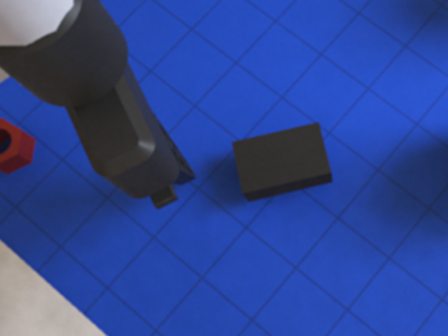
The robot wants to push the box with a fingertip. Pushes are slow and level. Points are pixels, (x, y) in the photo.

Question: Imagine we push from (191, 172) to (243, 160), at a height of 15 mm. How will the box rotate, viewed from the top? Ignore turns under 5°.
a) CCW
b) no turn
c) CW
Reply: b
